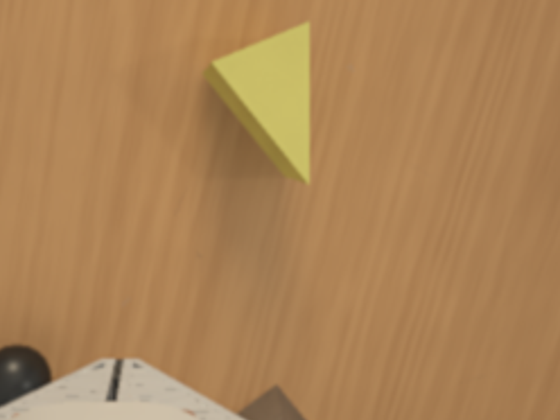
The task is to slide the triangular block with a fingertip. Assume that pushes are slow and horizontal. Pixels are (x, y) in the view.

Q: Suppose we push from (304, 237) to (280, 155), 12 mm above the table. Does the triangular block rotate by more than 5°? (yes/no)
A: no

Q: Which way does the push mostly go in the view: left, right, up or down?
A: up
